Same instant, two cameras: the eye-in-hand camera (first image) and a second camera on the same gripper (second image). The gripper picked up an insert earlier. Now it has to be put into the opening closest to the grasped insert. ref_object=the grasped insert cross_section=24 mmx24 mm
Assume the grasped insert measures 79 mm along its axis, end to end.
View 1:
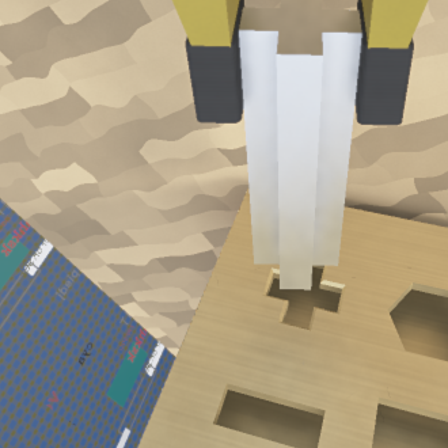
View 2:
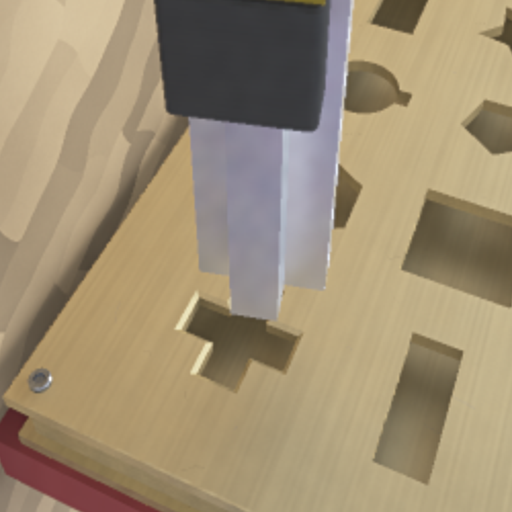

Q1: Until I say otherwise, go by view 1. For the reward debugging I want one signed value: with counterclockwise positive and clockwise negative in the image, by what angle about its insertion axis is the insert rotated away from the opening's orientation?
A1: 13°
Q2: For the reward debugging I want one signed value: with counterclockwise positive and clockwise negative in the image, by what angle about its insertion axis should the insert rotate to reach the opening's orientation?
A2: -13°
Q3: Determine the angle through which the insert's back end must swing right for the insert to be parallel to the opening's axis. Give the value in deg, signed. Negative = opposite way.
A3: -1
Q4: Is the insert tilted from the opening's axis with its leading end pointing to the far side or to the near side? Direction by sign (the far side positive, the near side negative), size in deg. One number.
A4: 0
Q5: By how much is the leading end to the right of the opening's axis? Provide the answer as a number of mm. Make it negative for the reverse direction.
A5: -3
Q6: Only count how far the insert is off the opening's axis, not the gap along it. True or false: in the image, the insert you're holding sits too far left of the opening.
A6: True
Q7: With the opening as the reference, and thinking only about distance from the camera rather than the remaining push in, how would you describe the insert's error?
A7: Closer to the camera than the target
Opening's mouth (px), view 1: (304, 290)
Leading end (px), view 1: (296, 251)
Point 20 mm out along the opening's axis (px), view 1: (305, 255)
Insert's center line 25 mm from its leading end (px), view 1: (297, 195)
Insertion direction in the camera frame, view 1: [0.00, 0.77, 0.64]
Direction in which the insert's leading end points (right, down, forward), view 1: [-0.01, 0.77, 0.64]
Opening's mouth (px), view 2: (239, 330)
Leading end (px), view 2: (265, 262)
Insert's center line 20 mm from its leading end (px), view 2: (266, 194)
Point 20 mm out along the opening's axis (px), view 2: (237, 277)
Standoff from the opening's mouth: 31 mm
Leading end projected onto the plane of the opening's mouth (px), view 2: (265, 346)
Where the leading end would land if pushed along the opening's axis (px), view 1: (296, 307)
